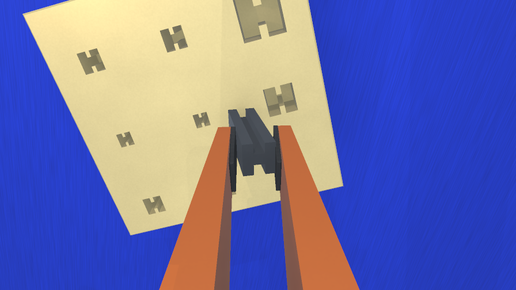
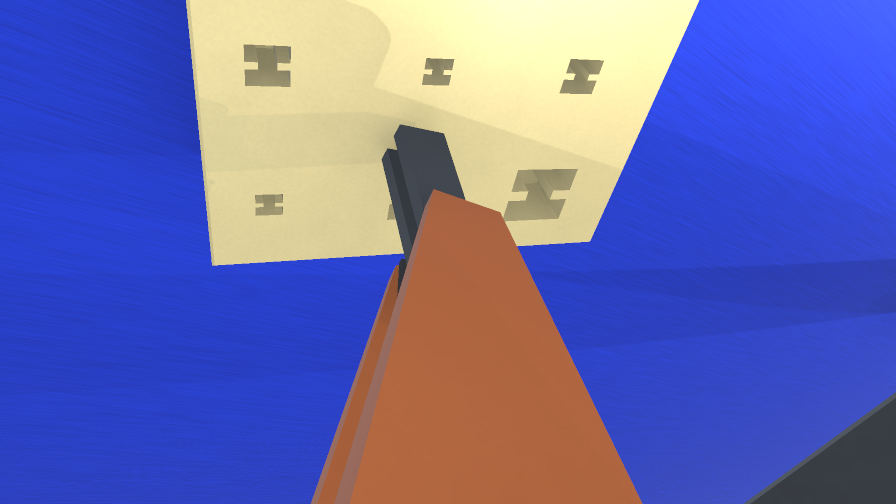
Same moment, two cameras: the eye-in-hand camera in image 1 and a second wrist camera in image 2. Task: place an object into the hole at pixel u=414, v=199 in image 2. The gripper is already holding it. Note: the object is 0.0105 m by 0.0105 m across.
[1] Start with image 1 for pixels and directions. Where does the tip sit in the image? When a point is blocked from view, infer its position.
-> (241, 121)

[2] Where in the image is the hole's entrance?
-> (280, 100)

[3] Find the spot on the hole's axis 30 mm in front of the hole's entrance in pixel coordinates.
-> (287, 125)

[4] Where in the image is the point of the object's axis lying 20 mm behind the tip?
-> (249, 137)

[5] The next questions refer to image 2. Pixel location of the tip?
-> (412, 146)

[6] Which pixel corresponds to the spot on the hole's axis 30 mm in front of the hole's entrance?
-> (448, 290)

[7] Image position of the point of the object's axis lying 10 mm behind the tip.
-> (422, 180)

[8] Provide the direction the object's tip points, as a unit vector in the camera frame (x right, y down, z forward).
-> [-0.23, -0.80, 0.56]

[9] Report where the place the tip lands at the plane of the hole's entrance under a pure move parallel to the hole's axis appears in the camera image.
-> (409, 138)

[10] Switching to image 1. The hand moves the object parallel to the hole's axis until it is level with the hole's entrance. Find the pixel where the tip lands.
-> (241, 118)

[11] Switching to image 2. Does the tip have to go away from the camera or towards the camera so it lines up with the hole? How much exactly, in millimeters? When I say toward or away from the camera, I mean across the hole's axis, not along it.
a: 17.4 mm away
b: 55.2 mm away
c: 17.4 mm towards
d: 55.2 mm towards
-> a

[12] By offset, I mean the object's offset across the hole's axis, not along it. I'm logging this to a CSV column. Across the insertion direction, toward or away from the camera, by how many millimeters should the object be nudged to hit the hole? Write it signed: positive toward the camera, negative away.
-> -17.4

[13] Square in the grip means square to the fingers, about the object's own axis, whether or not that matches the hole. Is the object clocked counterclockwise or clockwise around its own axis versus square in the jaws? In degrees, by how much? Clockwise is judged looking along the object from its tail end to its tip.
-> 0 deg

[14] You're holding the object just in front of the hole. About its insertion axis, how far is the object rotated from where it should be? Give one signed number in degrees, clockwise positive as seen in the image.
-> +13°

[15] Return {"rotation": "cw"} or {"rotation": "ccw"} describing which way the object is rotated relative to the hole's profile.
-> {"rotation": "cw"}

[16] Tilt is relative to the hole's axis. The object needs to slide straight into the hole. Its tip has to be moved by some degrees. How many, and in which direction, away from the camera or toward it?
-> 8 degrees, away from the camera.

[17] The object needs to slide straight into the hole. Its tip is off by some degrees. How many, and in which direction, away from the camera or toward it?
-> 8 degrees, toward the camera.

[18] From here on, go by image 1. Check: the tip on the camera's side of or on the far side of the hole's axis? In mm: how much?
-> 6.5 mm to the far side
